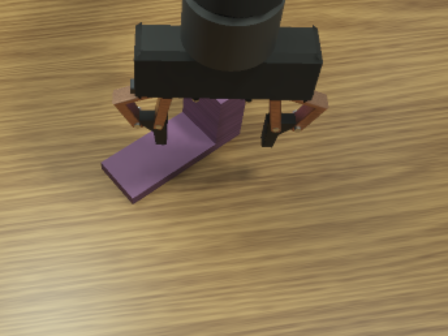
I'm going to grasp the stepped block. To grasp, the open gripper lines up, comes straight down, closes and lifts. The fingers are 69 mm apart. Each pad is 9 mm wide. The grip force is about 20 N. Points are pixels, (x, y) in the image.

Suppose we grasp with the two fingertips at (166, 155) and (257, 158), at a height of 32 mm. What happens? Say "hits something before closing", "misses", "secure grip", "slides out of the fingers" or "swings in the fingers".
misses
